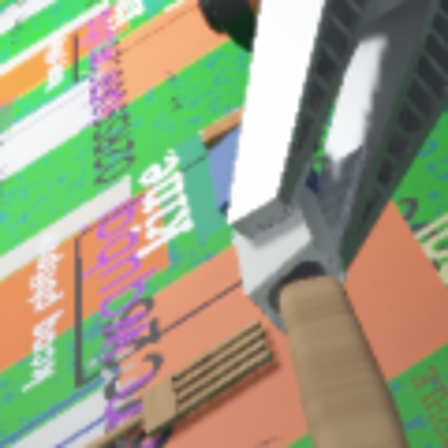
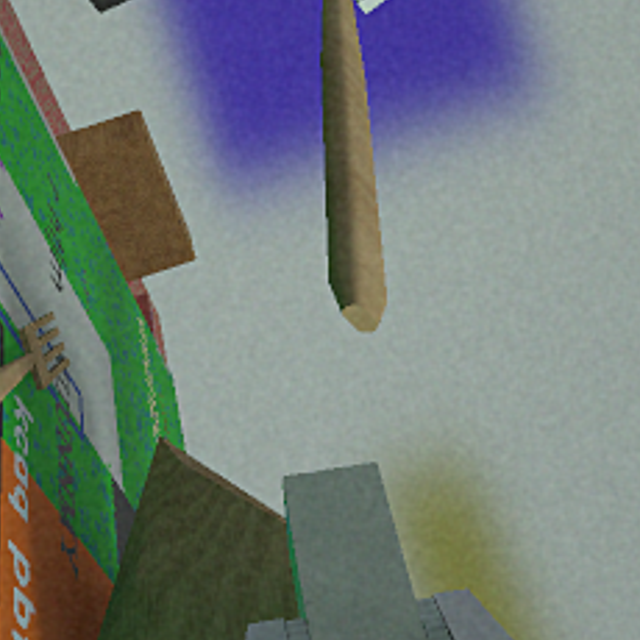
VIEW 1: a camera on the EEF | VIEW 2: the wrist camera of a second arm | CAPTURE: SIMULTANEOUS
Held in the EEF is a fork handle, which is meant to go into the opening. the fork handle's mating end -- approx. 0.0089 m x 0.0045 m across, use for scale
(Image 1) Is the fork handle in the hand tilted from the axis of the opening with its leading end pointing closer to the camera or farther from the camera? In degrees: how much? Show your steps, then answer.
Leading end at (309, 288)
30 mm back along its center line: (333, 361)
If it were straight, that would be at (346, 406)
The difference has a component of 45.0 px closer to the camera
At about 8.13 px/mm, that's 45.0 / 8.13 = 5.5 mm
Its tail end leans asin(5.5 / 30) = 11° that way, so its leading end points farther from the camera
Final answer: 11 deg farther
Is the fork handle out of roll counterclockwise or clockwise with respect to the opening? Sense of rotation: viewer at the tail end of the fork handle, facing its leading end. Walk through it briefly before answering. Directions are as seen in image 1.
Across its leading end, its midline runs from (290, 292) to (328, 284)
Matched to the opening, that would run from (294, 302) to (323, 275)
So it's rolled about 31° clockwise
Final answer: clockwise
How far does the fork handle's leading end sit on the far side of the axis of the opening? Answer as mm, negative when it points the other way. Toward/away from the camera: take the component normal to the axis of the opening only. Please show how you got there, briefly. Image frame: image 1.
Image 1: leading end at (309, 288), opening at (297, 288)
Image 2: leading end at (360, 319), opening at (330, 506)
Let g be the gap along the axis, d the offset away from image 1's camera, and s the offset to the right in image 1
s ≈ 1.6 mm
In image 1 it looks 0.6 mm out along the axis: 0.44 g + 0.9 d - 0.01 s = 0.6
In image 2 it looks 18.4 mm out along the axis: 0.86 g - 0.17 d + 0.49 s = 18.4
Solving: g = 18.8 mm, d = -8.5 mm
Final answer: -8.5
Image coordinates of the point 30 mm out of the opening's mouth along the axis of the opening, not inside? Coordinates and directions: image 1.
(327, 389)
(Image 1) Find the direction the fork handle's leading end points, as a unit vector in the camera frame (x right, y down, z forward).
[-0.08, -0.02, 1.00]
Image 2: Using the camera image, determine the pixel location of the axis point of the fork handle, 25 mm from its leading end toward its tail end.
(349, 169)
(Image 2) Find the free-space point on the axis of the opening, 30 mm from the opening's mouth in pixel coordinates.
(283, 291)
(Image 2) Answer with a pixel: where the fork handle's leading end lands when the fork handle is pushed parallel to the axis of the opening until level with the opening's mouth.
(405, 464)
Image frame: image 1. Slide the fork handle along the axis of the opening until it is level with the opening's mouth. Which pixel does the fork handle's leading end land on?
(291, 234)
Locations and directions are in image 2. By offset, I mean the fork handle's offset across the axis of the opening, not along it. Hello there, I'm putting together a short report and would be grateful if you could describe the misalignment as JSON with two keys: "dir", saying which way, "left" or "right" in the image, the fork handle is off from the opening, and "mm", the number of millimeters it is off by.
{"dir": "right", "mm": 7.9}
